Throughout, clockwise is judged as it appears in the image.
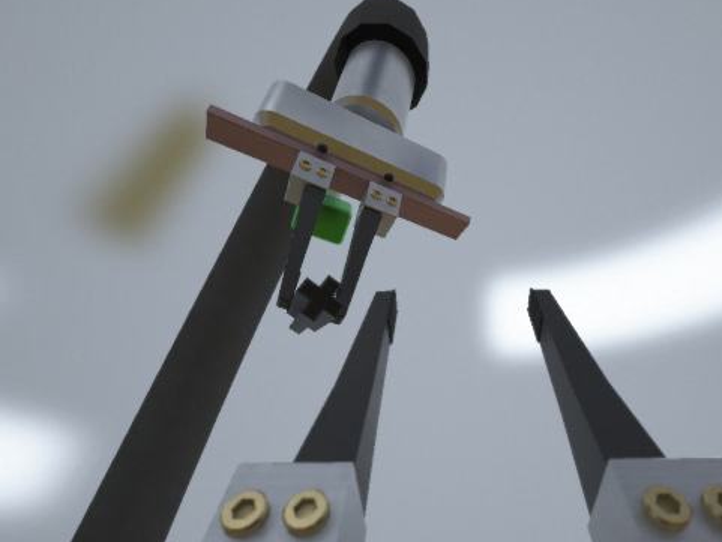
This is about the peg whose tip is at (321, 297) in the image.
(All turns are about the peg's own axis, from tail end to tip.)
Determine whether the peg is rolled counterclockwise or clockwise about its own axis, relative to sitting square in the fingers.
clockwise

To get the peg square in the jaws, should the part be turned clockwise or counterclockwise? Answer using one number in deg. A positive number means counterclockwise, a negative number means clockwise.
+19
